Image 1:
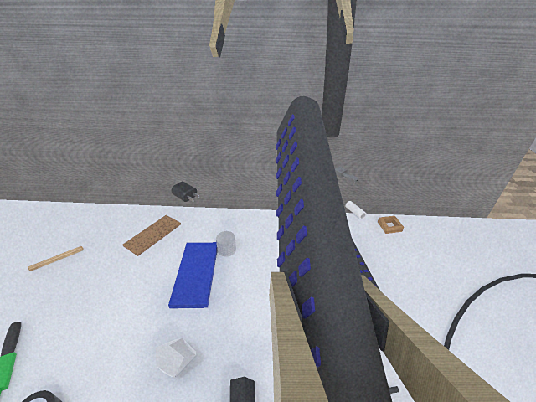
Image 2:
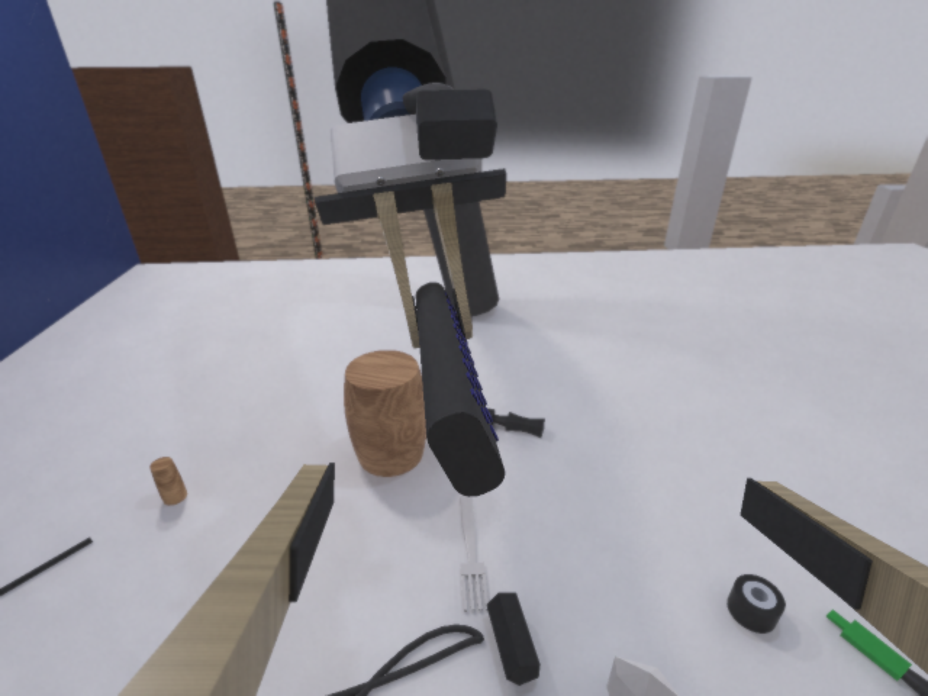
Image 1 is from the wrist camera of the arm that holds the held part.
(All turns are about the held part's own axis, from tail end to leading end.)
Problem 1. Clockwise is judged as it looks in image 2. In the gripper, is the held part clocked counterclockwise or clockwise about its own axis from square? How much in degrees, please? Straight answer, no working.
17° counterclockwise
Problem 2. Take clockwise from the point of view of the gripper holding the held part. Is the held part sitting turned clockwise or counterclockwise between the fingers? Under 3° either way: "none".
Clockwise
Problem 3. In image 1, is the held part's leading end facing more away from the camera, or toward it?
Away
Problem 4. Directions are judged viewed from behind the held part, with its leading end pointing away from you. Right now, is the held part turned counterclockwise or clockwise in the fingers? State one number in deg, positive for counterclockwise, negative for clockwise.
-17
